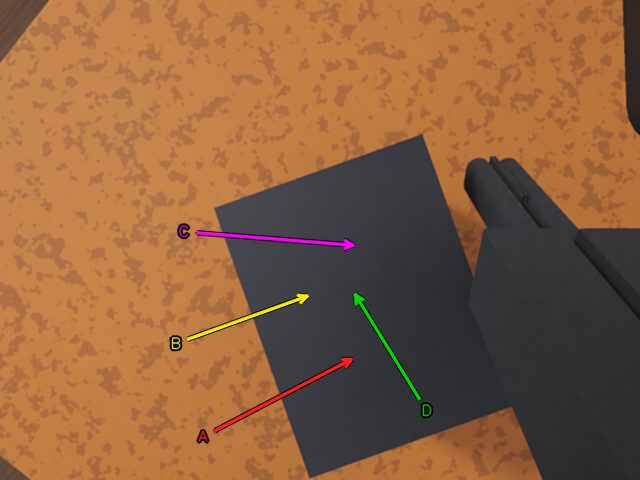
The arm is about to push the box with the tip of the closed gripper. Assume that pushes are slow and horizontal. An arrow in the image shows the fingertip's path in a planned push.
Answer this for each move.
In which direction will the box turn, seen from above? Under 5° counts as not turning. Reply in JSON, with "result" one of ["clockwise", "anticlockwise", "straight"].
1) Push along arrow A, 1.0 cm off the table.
{"result": "anticlockwise"}
